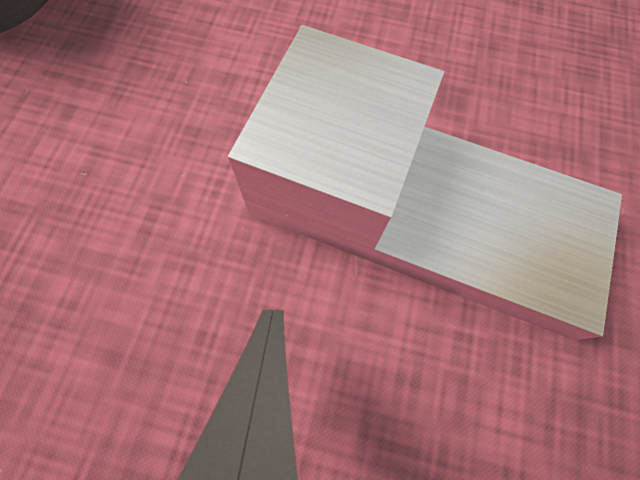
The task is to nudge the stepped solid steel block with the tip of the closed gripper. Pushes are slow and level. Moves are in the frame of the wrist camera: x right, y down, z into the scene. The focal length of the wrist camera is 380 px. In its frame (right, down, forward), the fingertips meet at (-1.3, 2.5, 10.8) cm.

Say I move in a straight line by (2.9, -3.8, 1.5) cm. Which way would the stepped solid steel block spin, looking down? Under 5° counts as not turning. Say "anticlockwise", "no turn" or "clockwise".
no turn
